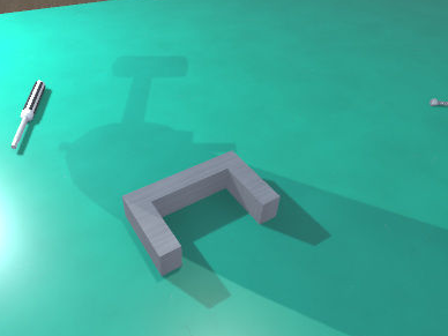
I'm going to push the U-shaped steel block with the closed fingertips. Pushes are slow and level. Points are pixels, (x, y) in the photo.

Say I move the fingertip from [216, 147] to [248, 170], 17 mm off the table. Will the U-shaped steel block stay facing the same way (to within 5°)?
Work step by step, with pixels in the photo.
In the photo, it goes mostly right.
The center of mass is at [195, 199].
The push's line passes above the center of mass.
Pushing right, above the center of mass, turns it clockwise.
Answer: No
